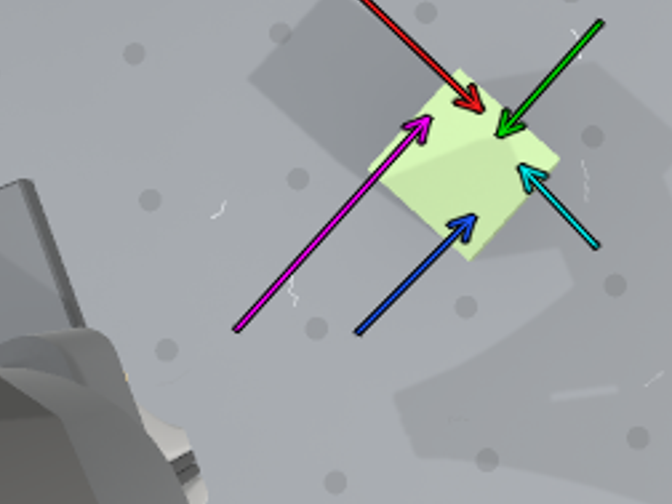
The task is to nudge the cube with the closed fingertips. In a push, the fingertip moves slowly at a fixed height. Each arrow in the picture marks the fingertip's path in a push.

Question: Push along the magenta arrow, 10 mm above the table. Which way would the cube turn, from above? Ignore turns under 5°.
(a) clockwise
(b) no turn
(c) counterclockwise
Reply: a
